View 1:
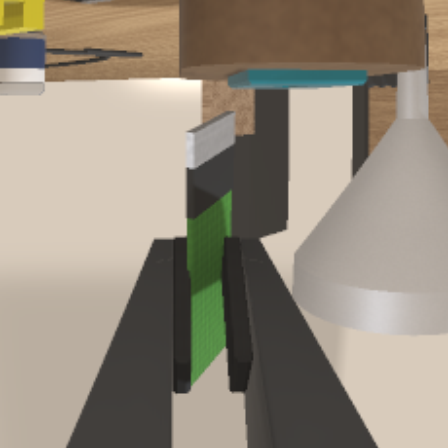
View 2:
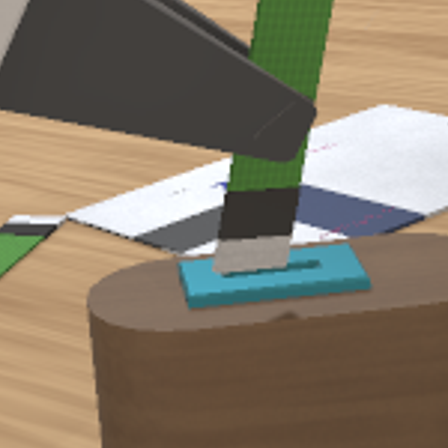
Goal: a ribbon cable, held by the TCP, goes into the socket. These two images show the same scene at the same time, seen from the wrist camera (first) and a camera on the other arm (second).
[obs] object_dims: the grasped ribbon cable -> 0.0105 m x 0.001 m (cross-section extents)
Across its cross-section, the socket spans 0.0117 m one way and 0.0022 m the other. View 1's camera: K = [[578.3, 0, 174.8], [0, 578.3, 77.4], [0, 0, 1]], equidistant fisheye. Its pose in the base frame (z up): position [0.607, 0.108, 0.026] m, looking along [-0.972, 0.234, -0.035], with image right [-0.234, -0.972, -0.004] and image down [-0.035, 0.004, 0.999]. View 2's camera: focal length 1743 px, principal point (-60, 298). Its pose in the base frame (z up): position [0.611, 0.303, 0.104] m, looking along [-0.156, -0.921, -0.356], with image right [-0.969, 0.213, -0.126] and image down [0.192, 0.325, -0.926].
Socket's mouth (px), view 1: (288, 86)
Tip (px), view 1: (212, 121)
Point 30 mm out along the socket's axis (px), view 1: (282, 322)
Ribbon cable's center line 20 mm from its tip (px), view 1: (209, 275)
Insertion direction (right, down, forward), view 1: [0.00, -1.00, 0.03]
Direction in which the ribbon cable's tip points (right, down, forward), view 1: [0.00, -0.98, -0.19]
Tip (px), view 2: (249, 268)
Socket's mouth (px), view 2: (270, 268)
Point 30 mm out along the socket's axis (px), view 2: (255, 31)
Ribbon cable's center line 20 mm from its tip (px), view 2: (278, 104)
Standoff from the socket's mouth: 4.0 mm
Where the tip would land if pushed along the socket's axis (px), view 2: (251, 299)
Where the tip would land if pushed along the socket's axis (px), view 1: (212, 85)

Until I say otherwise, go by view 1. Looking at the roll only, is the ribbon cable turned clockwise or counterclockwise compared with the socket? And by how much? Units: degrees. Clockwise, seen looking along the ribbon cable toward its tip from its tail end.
30 degrees counterclockwise

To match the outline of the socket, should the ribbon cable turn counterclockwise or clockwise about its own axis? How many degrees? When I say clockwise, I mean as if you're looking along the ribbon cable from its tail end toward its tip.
30 degrees clockwise

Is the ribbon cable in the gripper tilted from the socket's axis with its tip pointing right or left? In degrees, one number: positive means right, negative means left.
1

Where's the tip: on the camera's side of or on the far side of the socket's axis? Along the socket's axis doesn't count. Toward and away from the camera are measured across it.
Camera's side

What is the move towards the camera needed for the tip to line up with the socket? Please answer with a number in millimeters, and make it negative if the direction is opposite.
-4.9

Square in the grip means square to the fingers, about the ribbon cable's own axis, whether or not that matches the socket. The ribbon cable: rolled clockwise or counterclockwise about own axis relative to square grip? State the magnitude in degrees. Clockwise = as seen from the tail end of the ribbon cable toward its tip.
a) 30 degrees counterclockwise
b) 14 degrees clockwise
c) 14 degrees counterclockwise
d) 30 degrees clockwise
a

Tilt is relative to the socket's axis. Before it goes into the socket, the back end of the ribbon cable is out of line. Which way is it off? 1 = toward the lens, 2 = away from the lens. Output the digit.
2

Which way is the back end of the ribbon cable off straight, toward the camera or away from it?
Away from the camera, by 13°.

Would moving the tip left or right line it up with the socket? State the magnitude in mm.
8.9 mm right

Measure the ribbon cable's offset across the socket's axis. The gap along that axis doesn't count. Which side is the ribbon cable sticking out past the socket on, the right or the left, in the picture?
left

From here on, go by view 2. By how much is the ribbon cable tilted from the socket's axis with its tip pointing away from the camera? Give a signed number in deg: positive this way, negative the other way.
-2

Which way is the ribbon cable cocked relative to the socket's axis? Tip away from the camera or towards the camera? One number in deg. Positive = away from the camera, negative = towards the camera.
-2
